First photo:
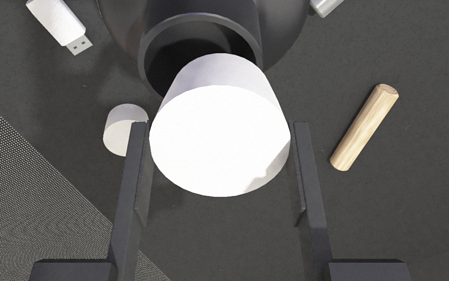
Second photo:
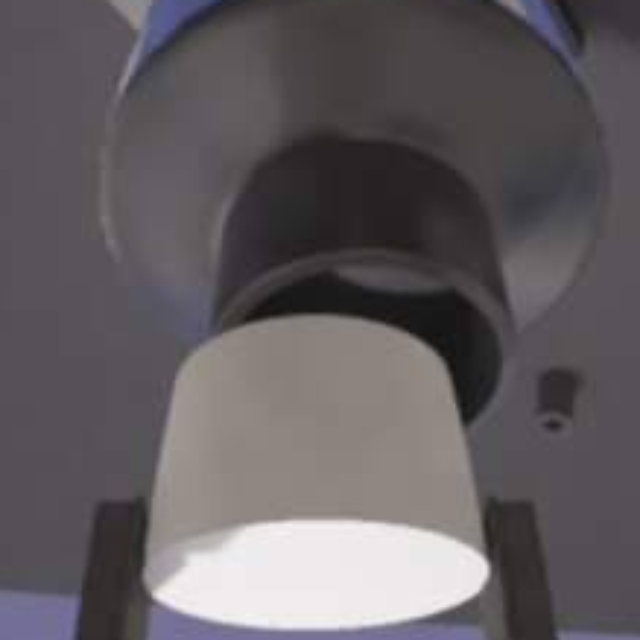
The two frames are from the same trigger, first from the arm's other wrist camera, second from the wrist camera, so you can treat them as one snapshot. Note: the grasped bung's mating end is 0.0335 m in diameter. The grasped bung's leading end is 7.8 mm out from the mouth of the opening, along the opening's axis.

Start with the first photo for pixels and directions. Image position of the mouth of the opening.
(200, 70)
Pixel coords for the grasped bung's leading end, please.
(220, 101)
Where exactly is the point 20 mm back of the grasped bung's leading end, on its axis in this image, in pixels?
(219, 141)
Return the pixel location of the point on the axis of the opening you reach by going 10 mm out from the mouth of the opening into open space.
(199, 93)
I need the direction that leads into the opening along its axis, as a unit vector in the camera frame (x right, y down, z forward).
[0.00, -0.78, 0.63]
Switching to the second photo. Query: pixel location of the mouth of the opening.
(363, 374)
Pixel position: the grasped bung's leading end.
(312, 392)
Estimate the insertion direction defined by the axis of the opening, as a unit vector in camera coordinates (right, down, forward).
[0.00, -0.84, 0.54]
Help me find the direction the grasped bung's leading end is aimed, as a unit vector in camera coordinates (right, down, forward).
[-0.01, -0.94, 0.33]
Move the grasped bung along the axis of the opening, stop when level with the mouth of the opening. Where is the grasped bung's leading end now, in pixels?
(312, 344)
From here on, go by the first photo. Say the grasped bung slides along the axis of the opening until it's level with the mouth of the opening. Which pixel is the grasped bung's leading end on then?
(220, 83)
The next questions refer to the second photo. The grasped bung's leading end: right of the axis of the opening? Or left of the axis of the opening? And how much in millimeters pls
Left, 6.0 mm
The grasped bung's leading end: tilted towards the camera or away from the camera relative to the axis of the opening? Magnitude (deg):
Towards, 13 degrees
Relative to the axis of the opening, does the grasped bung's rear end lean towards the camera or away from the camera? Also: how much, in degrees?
Away, 13 degrees
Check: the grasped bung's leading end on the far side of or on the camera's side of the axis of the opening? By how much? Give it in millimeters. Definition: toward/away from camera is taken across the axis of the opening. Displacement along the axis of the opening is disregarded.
Camera's side, 5.3 mm
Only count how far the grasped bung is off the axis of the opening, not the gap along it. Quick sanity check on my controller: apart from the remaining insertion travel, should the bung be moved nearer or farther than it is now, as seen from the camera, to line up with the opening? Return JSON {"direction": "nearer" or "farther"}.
{"direction": "farther"}
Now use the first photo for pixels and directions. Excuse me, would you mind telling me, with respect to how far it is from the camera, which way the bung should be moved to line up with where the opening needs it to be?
Nearer the camera
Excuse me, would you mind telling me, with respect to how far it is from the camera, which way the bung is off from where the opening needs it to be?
Too far from the camera
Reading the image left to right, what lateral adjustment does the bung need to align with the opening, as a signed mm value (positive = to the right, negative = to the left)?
-6.4 mm
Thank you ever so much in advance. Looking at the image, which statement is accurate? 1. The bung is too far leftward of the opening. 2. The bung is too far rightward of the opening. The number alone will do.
2
